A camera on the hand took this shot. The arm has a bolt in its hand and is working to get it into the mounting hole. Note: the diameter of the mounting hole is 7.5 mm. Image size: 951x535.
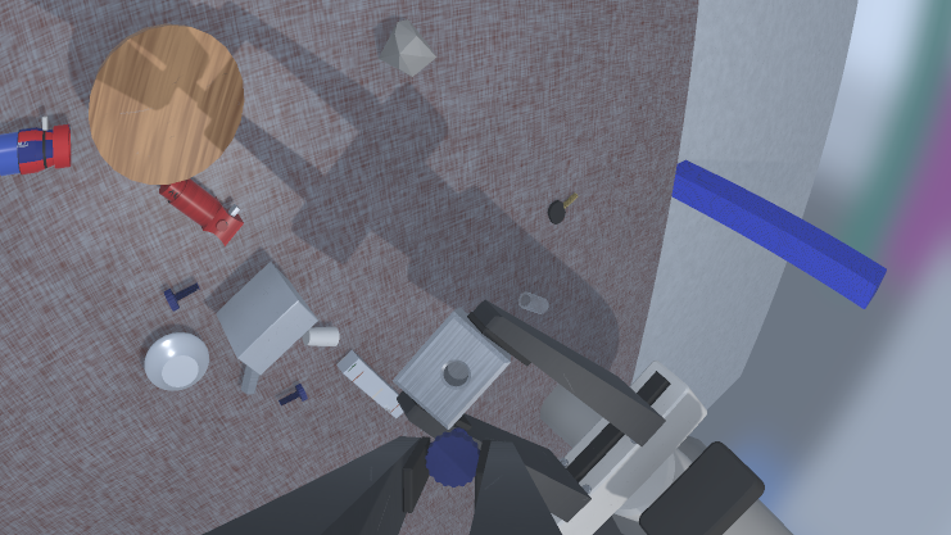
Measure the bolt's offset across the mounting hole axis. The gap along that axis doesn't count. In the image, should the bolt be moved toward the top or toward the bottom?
Top

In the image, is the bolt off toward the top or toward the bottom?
Bottom

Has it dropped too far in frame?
Yes

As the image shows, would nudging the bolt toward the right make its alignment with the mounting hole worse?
Yes
